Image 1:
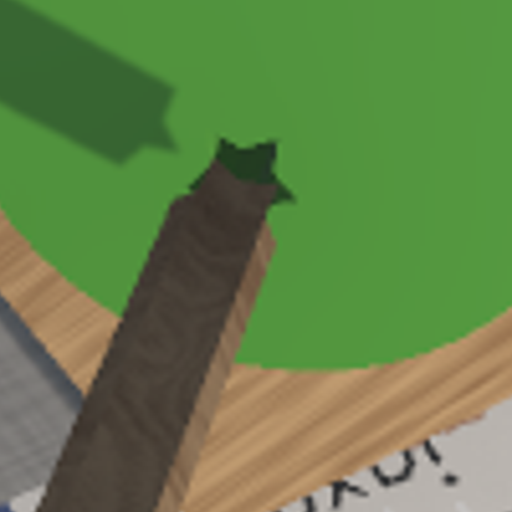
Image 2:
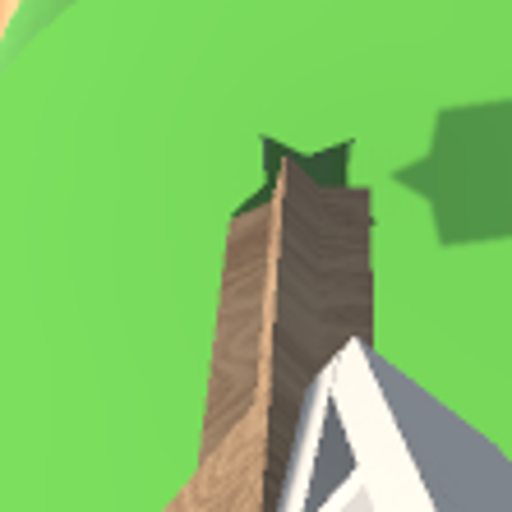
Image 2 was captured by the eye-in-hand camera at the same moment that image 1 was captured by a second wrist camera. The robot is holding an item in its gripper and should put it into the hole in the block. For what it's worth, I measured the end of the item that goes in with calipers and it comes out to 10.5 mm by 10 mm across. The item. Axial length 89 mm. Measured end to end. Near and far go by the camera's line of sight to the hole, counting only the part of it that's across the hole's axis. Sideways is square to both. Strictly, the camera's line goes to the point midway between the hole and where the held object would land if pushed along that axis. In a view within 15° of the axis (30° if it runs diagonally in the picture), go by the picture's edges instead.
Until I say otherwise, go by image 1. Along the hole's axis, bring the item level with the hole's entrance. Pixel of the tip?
(241, 177)
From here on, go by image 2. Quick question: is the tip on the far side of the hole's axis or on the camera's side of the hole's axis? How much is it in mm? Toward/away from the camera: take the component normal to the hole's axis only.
0.0 mm
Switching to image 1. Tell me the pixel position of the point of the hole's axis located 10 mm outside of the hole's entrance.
(225, 227)
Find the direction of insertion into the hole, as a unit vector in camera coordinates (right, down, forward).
[0.01, -0.62, 0.79]
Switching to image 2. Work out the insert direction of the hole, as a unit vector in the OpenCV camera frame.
[0.01, -0.46, 0.89]
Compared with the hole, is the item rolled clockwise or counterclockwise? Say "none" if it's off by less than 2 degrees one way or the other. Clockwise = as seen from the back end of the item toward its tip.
clockwise
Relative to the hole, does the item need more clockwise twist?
No.
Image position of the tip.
(305, 226)
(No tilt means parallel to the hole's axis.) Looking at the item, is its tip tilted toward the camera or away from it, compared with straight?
away
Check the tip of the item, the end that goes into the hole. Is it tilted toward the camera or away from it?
Away from it
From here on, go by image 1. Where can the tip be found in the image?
(230, 207)
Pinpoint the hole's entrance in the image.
(242, 178)
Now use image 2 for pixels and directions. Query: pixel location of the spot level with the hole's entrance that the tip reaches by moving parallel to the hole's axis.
(307, 198)
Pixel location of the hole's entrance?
(305, 197)
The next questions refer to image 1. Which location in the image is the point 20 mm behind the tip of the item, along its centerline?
(186, 318)
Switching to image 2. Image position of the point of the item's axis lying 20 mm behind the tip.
(301, 312)
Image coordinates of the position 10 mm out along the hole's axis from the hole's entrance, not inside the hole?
(302, 242)
